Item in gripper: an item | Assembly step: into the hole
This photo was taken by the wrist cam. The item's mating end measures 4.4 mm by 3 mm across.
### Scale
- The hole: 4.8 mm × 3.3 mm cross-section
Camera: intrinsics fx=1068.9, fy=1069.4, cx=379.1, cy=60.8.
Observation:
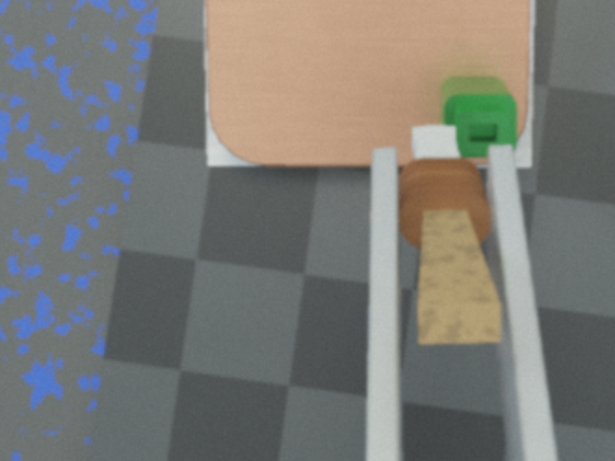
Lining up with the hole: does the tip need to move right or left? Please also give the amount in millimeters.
Right, 8.5 mm

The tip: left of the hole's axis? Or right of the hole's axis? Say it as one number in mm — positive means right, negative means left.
-8.5

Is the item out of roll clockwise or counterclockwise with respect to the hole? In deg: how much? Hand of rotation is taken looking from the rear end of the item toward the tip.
Counterclockwise, 2°

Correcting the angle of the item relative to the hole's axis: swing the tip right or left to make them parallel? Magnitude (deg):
0°
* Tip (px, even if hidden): (433, 133)
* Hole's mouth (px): (483, 133)
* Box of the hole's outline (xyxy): [468, 123, 497, 142]
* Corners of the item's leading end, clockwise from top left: (422, 126), (442, 126), (443, 139), (423, 140)
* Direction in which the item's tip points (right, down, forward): [0.02, -0.14, 0.99]

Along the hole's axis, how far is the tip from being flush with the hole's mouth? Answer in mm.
Hard to tell from nearly end-on: probably 0 to 12 mm. A look from the side would settle it.
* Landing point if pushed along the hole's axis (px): (432, 130)
